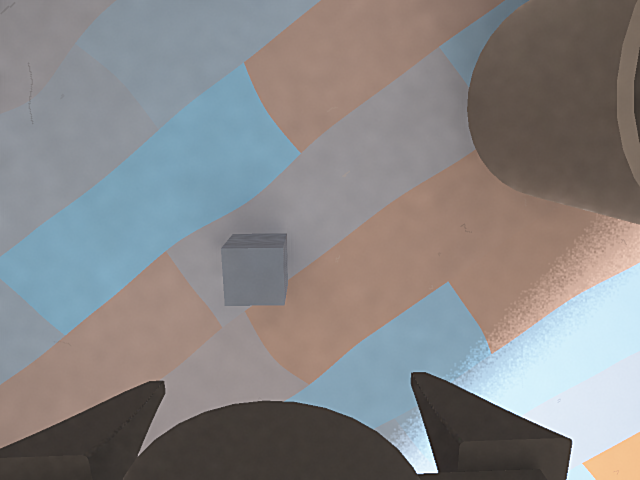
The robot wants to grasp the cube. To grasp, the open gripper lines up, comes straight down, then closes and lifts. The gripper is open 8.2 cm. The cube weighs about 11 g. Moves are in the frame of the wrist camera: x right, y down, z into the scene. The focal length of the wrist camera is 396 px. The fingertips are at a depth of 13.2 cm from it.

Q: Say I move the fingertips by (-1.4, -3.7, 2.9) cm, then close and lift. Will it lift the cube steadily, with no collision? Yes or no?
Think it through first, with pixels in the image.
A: Open fingertips: (159, 269) and (361, 263)
Their height above the table: 0.9 cm
Way in: clear.
The fingers overlap it by 1.3 cm from their tips.
Width at the pads: 2.2 cm
Once gripped, the pads press on it head-on.
Weight: about 11 g
Center of mass: (257, 267), 0.0 cm horizontally from the middle of where it's gripped
The pads can hold that.
Answer: Yes
